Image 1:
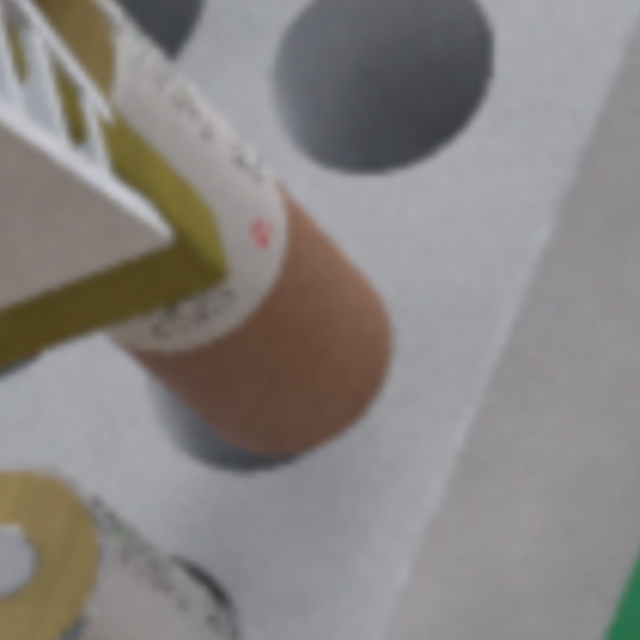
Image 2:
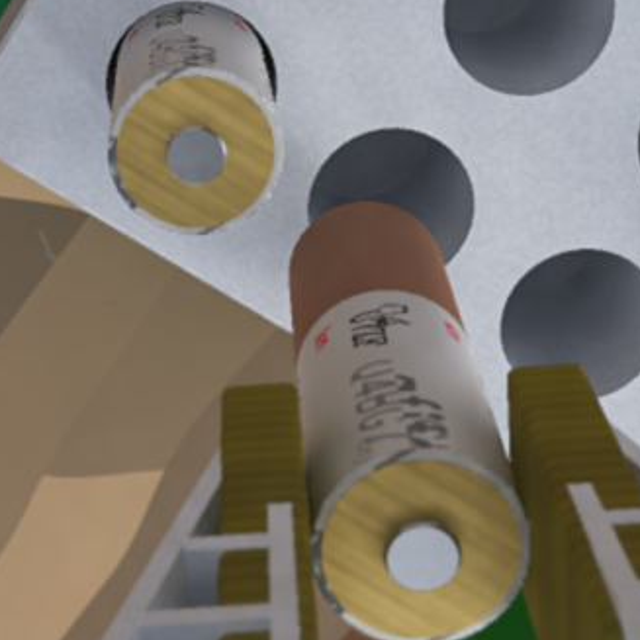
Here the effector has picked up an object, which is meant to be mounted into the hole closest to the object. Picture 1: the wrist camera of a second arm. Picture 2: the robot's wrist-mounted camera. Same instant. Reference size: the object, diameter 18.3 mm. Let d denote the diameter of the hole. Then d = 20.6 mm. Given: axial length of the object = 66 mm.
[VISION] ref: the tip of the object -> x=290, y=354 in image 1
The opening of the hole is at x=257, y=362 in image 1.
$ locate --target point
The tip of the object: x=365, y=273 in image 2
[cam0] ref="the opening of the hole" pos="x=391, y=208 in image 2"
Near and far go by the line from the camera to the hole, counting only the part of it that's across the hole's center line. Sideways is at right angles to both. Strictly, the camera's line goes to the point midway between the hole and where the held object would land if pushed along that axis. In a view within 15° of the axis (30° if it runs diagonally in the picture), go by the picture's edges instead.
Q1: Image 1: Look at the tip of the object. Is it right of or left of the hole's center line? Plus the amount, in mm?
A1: right, 5.7 mm

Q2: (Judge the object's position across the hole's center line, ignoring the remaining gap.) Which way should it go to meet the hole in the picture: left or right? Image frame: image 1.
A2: Left

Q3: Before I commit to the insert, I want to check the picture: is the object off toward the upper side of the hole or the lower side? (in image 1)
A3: It's off toward the lower side in the picture.

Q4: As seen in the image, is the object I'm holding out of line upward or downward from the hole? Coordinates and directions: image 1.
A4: downward

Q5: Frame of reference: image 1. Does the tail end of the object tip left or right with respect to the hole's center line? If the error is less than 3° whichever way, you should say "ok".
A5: ok

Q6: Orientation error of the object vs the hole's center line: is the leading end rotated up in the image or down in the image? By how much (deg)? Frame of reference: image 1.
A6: up, 2°

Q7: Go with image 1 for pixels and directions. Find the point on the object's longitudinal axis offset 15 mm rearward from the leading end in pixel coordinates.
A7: x=233, y=299

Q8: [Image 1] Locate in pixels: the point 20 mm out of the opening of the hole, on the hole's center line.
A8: x=178, y=282

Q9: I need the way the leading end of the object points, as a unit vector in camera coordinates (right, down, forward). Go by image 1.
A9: [0.43, 0.27, 0.86]

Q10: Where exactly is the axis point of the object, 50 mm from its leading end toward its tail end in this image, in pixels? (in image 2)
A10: x=404, y=467

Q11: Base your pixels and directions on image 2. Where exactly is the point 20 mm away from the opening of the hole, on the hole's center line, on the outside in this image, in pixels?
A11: x=413, y=264

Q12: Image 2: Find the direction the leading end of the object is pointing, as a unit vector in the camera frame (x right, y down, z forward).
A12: [0.01, -0.28, 0.96]

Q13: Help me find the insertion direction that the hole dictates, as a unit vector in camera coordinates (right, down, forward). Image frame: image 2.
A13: [-0.03, -0.28, 0.96]

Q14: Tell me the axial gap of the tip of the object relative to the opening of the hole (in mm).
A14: 8.5 mm

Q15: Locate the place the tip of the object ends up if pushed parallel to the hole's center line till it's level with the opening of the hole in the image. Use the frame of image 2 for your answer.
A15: x=357, y=249

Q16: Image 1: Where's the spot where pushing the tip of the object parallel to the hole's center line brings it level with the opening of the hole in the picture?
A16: x=321, y=387
